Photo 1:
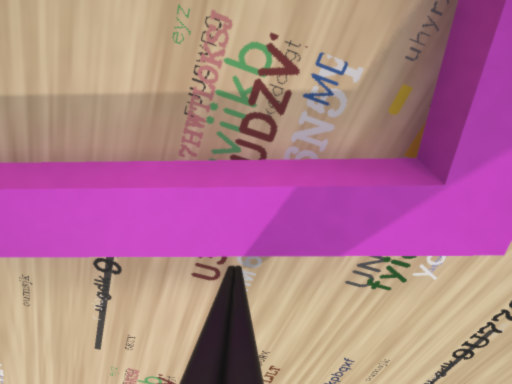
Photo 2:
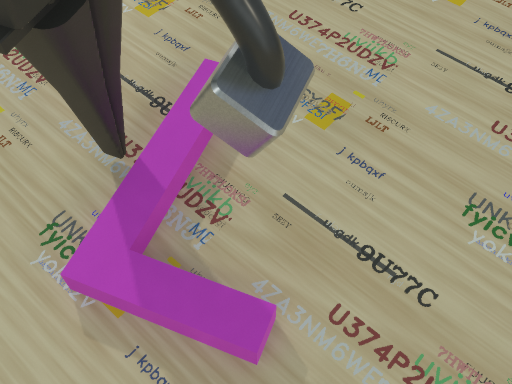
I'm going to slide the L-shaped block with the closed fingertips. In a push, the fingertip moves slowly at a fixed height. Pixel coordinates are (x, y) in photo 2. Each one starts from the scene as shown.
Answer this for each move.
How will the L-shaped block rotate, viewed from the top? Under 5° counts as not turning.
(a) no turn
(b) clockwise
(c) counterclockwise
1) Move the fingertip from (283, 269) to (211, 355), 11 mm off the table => b
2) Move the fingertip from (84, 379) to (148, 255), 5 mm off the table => a
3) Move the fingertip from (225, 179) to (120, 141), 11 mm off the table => c
